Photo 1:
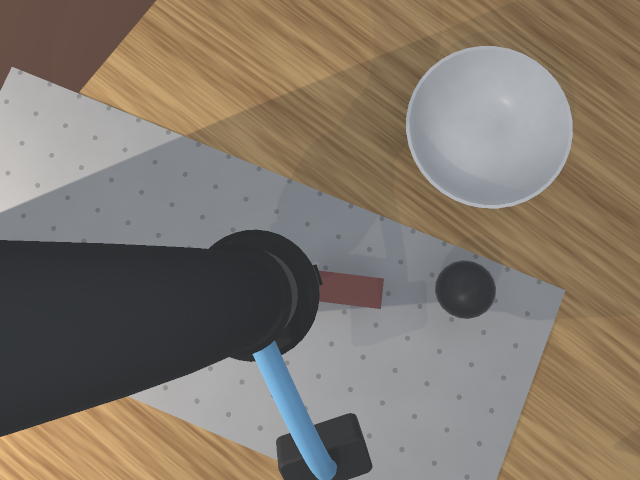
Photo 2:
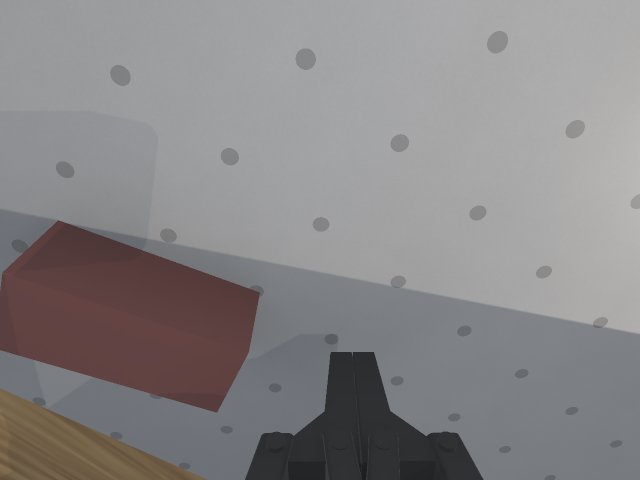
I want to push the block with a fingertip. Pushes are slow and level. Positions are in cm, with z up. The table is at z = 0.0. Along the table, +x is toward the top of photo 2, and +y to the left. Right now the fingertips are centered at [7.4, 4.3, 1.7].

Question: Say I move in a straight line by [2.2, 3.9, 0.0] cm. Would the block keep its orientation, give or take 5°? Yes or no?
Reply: No
